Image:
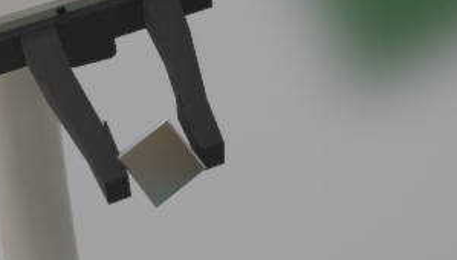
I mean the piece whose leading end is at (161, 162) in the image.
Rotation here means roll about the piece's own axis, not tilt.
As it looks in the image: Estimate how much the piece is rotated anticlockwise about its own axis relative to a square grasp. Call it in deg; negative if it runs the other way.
20
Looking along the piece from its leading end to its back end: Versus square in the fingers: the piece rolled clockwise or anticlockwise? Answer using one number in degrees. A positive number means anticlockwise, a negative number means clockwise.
20
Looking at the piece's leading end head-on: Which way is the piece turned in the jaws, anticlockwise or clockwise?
anticlockwise
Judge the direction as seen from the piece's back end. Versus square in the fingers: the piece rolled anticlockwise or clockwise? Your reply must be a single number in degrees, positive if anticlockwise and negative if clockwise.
-20
